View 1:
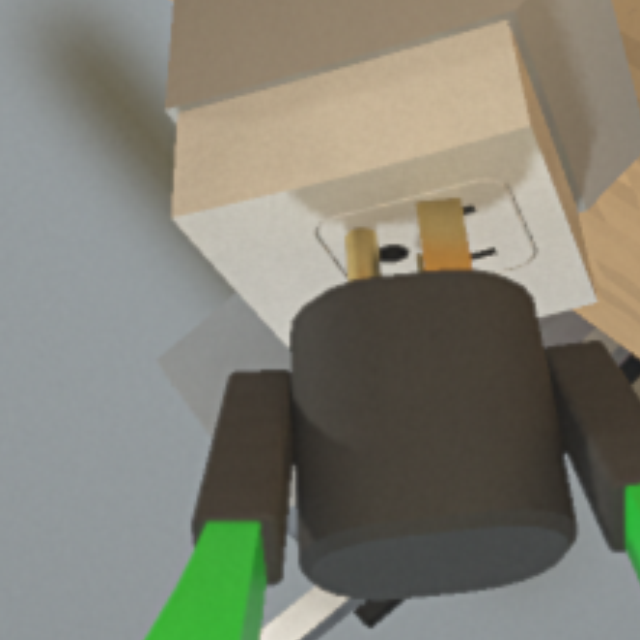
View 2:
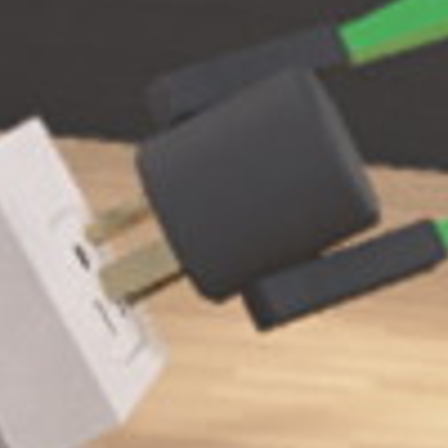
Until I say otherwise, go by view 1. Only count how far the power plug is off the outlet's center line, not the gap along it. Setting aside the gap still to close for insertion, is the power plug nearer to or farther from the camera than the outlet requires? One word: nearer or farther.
nearer

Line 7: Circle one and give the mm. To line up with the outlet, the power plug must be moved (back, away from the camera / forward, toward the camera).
Back, away from the camera, 5.5 mm

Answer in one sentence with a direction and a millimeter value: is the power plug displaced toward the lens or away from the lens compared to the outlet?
It is displaced 5.5 mm toward the lens.

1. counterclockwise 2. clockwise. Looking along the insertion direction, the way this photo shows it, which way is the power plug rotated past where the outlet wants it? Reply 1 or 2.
2

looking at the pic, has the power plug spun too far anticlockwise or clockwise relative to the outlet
clockwise

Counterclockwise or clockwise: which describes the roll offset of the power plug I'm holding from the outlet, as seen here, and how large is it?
Clockwise, 17°.

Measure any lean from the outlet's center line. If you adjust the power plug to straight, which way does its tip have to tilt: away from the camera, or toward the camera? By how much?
Toward the camera, 3 degrees

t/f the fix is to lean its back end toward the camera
false

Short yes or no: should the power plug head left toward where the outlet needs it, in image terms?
No

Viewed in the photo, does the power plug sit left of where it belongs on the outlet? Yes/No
Yes
